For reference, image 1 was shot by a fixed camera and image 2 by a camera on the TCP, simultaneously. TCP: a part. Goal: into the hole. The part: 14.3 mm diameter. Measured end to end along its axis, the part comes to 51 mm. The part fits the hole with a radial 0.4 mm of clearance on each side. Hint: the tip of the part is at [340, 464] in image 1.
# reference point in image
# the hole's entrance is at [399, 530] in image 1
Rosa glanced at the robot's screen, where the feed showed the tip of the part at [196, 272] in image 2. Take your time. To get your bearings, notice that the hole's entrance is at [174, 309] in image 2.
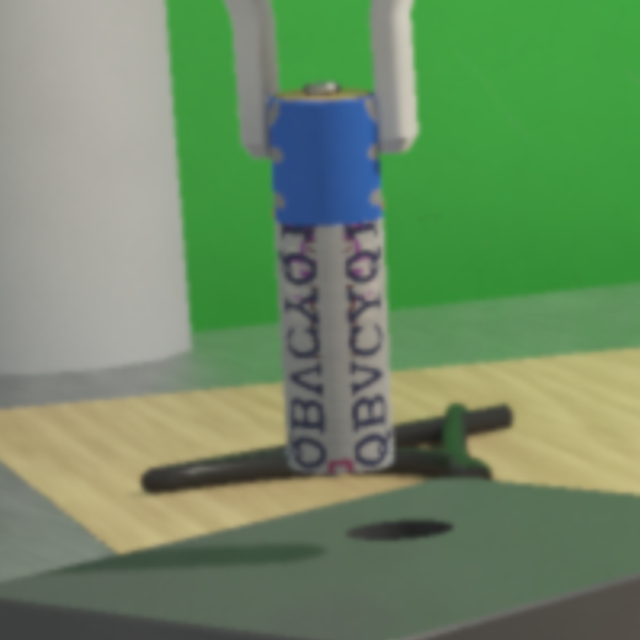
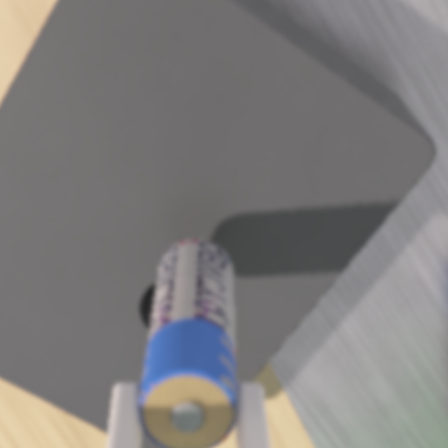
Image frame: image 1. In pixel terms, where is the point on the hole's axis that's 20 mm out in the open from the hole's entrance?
[389, 388]
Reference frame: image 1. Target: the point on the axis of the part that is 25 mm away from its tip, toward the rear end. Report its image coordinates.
[331, 281]
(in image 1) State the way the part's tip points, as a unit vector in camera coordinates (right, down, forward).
[0.01, 0.96, 0.26]
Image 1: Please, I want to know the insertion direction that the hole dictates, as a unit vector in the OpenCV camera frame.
[0.04, 0.97, 0.22]
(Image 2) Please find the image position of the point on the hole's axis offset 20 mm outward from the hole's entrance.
[173, 359]
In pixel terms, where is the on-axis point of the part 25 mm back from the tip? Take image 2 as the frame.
[192, 332]
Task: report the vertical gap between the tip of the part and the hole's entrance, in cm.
1.2 cm
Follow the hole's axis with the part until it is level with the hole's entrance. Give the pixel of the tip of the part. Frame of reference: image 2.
[195, 246]
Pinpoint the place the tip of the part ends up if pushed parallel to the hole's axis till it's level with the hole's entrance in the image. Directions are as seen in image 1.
[347, 551]
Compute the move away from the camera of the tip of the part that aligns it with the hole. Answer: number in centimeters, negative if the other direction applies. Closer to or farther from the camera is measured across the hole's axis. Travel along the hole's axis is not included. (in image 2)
1.5
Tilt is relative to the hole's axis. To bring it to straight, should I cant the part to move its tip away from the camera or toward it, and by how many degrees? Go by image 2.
Tip toward the camera, 2°
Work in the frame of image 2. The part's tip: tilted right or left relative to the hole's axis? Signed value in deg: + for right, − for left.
2
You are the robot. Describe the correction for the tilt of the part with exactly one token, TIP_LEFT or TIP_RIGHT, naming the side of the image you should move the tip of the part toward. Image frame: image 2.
TIP_LEFT
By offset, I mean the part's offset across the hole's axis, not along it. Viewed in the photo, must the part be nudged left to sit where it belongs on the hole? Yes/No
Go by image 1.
No
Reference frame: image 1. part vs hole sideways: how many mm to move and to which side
7 mm, right
